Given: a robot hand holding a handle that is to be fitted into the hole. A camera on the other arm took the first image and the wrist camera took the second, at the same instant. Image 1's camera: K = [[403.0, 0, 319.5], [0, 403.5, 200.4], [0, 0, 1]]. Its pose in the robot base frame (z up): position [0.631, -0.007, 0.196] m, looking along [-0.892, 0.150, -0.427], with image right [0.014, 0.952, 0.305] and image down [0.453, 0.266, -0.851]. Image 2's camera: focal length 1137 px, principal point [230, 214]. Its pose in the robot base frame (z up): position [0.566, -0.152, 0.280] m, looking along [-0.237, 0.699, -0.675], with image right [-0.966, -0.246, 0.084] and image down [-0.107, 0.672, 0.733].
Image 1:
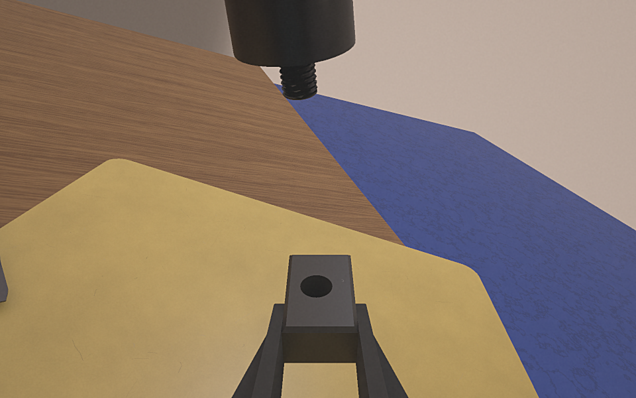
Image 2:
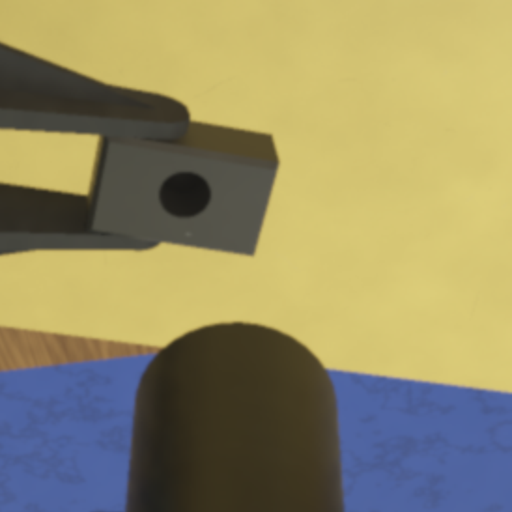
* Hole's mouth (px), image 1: [316, 286]
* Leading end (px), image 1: [300, 93]
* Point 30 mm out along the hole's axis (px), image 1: [315, 215]
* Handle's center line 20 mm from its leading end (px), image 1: [291, 16]
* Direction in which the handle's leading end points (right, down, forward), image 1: [0.08, 0.79, 0.61]
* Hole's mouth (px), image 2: [184, 195]
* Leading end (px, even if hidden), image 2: [236, 368]
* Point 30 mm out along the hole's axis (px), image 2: [192, 267]
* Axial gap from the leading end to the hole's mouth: 0.068 m
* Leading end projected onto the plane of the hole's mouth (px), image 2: [207, 181]
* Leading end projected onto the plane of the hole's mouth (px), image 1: [305, 278]
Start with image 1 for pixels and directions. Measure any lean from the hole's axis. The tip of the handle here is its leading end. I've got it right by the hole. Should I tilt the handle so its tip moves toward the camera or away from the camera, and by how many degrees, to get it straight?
Tip toward the camera, 6.6°
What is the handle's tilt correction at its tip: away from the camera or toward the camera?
The tip needs 6.6° toward the camera.
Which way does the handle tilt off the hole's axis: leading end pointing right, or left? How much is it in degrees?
Right, 5.1 degrees
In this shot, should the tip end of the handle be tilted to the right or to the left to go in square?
It should be tilted to the left.
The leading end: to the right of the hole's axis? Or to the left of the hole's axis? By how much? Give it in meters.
Left, 0.004 m
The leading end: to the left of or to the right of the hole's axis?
Left
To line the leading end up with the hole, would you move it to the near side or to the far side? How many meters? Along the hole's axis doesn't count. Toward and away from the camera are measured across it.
Near side, 0.004 m
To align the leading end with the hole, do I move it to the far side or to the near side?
Near side
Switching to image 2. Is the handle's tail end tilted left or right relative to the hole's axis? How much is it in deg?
Left, 4.8 degrees
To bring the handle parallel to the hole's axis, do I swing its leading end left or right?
Left
